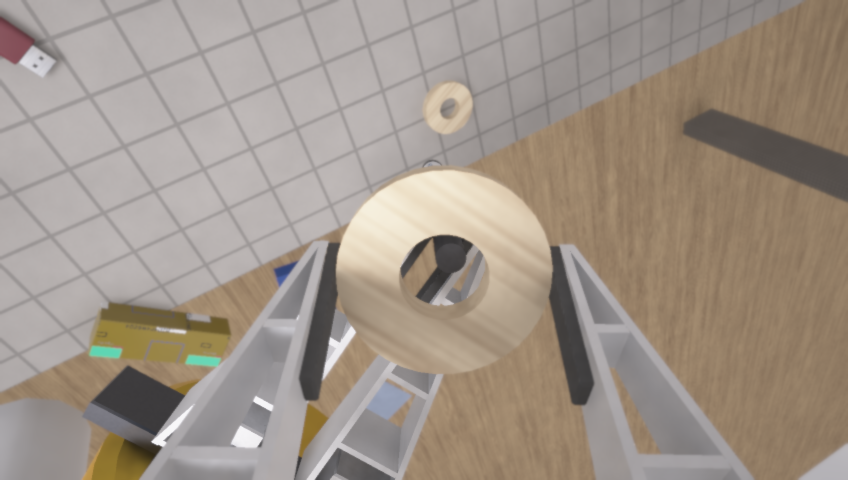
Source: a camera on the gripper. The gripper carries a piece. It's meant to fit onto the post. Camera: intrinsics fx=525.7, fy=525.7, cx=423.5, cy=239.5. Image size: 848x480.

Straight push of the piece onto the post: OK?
Yes. It's lined up and straight, so push it straight on.
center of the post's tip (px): (450, 258)
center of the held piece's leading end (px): (442, 266)
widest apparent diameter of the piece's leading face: 202 px
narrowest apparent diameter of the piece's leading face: 190 px
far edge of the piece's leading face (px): (459, 355)
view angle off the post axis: 19 degrees
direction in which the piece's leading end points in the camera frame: [-0.01, -0.28, 0.96]
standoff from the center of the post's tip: 2.6 mm
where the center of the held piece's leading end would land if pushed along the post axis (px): (442, 261)
